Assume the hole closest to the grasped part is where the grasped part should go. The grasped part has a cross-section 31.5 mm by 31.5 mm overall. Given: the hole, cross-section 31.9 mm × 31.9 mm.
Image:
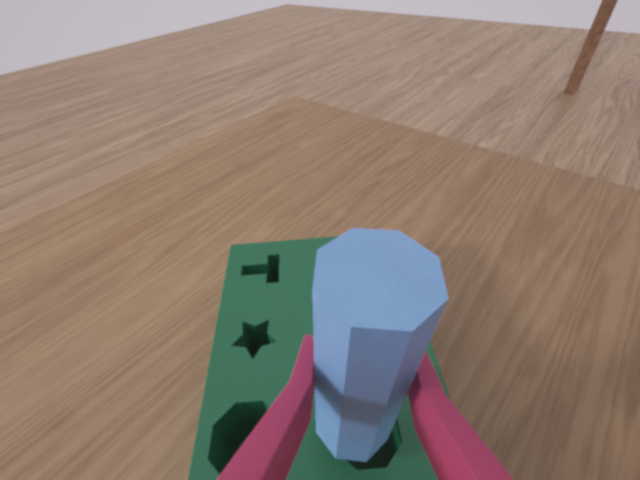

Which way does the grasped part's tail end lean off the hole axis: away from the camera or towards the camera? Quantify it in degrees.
Towards, 1°
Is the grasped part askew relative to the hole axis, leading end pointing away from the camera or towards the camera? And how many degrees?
Away, 1°
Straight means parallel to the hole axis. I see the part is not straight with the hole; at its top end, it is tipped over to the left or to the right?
It is tipped to the right.
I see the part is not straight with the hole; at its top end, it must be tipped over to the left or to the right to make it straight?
It must be tipped to the left.
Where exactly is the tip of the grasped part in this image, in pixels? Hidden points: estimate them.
(351, 419)
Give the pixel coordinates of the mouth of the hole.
(365, 429)
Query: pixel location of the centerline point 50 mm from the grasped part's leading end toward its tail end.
(360, 370)
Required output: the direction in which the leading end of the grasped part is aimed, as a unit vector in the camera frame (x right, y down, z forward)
[0.01, 0.73, 0.68]
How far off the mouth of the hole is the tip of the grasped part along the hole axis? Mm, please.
10.6 mm
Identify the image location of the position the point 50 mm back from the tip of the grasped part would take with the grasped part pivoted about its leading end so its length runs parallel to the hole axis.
(354, 367)
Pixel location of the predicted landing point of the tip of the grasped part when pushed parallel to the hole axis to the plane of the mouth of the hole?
(351, 428)
